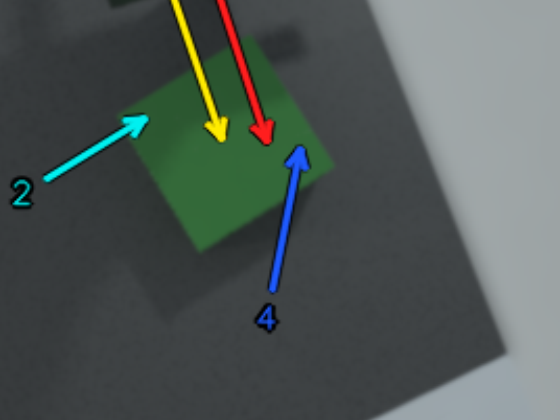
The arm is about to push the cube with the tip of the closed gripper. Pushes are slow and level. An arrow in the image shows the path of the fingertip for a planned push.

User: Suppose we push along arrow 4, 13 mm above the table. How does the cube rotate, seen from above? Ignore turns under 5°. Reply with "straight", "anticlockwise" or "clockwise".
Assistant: anticlockwise
